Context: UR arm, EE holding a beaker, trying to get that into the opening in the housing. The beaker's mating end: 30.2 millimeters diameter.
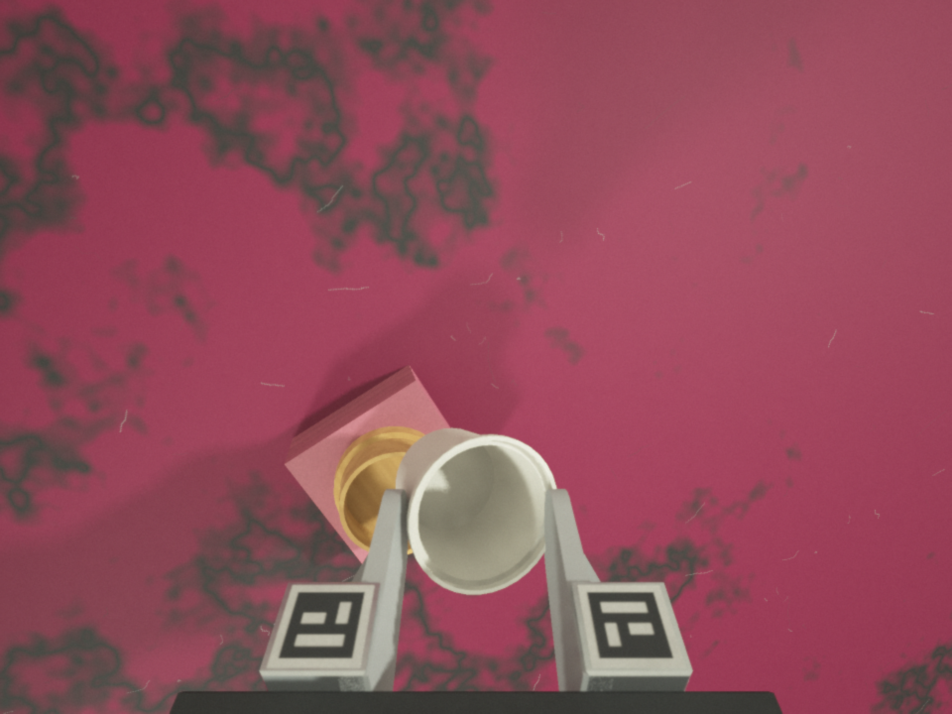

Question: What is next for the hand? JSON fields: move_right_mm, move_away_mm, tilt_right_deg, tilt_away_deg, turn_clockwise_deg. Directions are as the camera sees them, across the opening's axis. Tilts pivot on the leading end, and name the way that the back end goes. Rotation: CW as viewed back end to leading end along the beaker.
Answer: {"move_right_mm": -16.5, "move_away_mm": 11.8, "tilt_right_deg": -10, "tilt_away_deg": 5, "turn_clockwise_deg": 0}
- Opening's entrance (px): (396, 505)
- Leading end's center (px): (447, 480)
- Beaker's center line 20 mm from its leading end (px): (472, 502)
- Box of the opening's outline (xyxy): [343, 456, 447, 552]
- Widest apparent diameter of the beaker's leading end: 107 px
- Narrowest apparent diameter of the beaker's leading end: 96 px
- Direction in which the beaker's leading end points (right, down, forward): [-0.36, -0.07, 0.93]
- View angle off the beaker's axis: 24°
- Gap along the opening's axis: 0.0177 m
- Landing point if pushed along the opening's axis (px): (438, 457)
